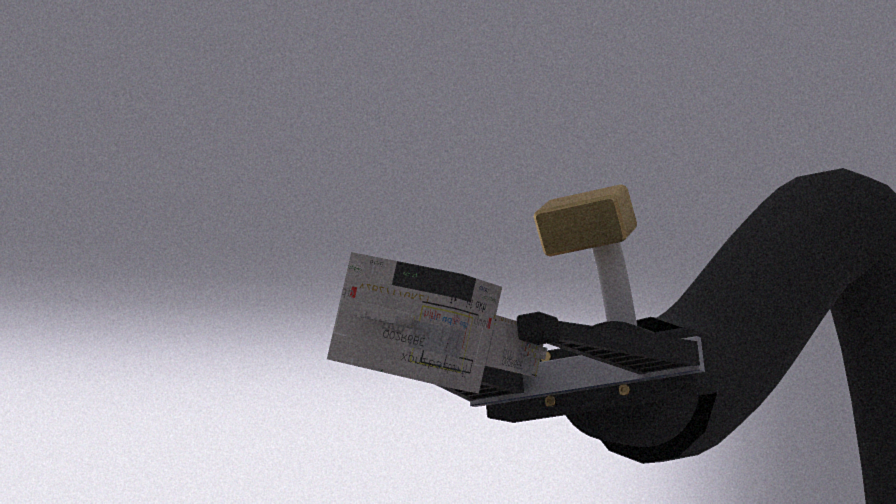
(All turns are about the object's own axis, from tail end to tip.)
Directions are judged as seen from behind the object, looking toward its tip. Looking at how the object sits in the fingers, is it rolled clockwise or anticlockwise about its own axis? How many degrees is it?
Anticlockwise, 20°

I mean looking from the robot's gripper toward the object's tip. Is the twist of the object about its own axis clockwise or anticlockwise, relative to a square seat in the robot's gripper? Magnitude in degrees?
Anticlockwise, 20°

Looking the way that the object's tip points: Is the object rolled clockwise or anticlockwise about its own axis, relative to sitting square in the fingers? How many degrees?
Anticlockwise, 20°
